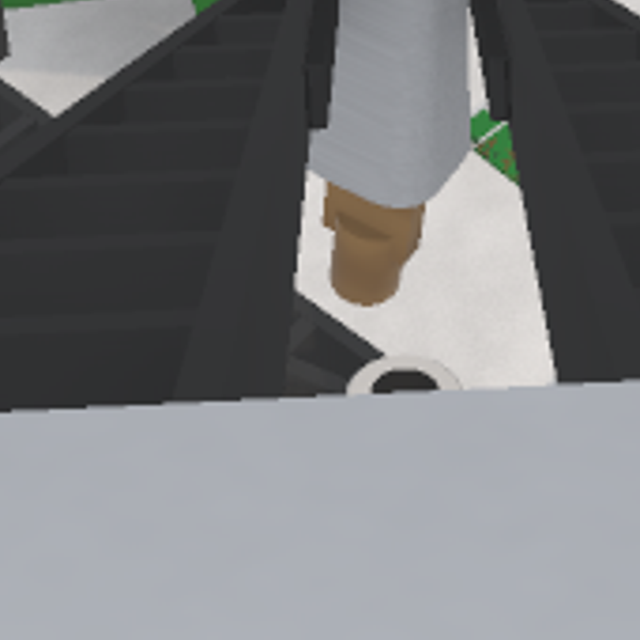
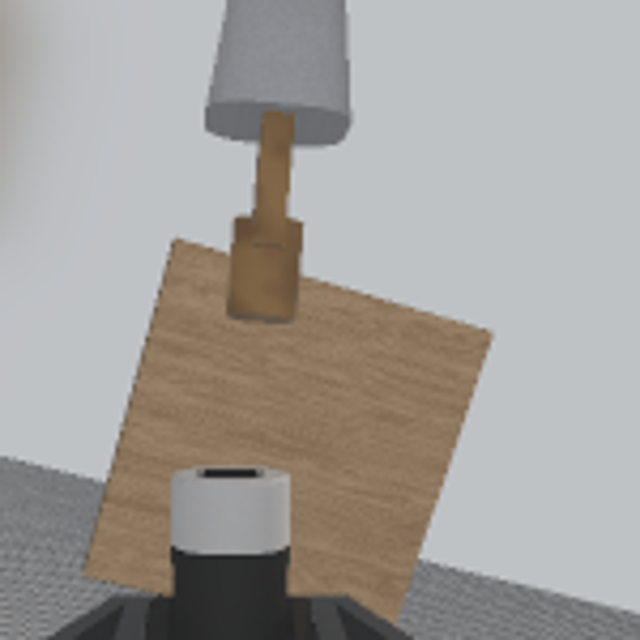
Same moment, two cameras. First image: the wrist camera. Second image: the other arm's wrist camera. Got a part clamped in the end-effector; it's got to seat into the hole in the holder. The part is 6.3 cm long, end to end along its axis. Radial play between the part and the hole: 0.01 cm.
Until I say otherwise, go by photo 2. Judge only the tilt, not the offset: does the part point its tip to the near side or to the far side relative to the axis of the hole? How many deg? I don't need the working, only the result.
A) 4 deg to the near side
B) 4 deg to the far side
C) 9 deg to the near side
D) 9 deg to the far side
C

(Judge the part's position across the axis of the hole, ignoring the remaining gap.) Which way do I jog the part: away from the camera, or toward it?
away

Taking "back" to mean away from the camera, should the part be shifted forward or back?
back

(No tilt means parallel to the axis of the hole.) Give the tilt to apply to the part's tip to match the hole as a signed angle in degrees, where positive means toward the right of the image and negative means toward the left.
+4°

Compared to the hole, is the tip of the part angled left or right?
Left.

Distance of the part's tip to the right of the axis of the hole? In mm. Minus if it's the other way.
3.0

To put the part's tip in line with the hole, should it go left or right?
left
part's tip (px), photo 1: (364, 280)
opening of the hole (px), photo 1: (405, 392)
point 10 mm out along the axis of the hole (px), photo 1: (406, 317)
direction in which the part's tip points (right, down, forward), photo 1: [-0.13, 0.75, 0.65]
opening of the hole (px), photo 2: (230, 473)
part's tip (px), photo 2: (261, 318)
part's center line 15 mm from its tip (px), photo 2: (273, 162)
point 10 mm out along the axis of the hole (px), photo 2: (230, 374)
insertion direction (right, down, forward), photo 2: [0.00, 0.98, 0.20]
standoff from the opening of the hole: 15.6 mm
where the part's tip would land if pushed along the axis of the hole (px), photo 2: (260, 477)
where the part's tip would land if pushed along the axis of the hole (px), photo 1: (363, 399)

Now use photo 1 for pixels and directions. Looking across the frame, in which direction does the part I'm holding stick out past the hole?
To the left.

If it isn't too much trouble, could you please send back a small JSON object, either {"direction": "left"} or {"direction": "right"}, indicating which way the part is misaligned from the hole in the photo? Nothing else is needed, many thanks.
{"direction": "left"}

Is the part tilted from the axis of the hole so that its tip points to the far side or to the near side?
far side
